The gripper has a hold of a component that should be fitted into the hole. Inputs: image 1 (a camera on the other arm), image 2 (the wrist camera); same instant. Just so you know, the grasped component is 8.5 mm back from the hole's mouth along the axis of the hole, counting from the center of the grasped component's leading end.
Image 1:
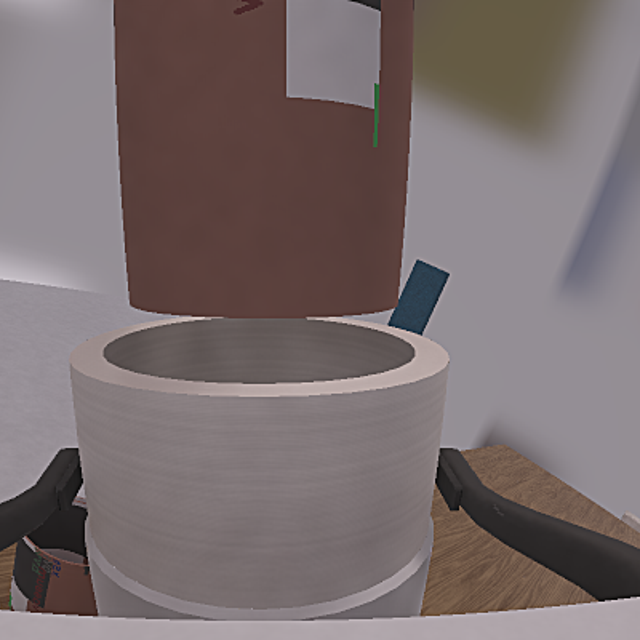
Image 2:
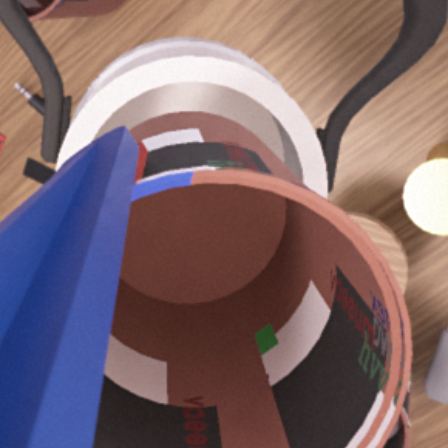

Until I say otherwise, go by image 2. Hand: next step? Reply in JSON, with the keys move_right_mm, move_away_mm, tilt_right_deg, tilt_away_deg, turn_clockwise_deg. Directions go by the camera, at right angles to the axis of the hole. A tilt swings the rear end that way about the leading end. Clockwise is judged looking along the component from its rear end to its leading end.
{"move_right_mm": 1.5, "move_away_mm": -2.0, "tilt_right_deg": 0, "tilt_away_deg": 0, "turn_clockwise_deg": 0}
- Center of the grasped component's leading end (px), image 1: (263, 297)
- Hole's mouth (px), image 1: (259, 341)
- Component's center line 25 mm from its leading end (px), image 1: (263, 170)
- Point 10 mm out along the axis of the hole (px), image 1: (259, 291)
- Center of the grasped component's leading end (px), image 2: (189, 211)
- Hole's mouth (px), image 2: (192, 194)
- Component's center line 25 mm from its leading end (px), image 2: (193, 241)
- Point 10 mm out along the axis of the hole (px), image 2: (194, 204)
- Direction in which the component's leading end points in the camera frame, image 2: [-0.06, -0.24, 0.97]
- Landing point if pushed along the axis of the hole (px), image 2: (187, 202)
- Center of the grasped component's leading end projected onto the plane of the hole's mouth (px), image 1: (263, 339)

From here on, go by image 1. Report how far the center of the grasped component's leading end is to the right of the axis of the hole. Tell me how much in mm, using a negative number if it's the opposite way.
1

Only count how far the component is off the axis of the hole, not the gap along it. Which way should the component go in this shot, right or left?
It should go left.
